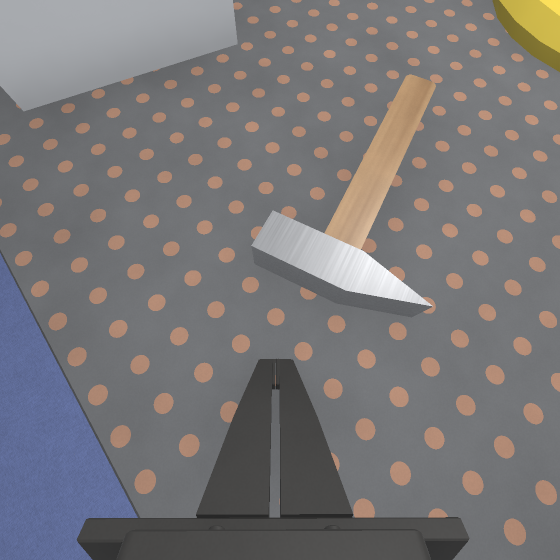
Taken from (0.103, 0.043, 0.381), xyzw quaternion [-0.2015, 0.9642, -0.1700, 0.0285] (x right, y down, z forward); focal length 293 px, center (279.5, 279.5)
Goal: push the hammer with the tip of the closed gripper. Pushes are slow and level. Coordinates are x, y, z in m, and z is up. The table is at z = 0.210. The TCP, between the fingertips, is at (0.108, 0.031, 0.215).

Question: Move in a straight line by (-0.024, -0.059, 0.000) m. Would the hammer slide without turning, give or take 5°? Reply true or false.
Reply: false
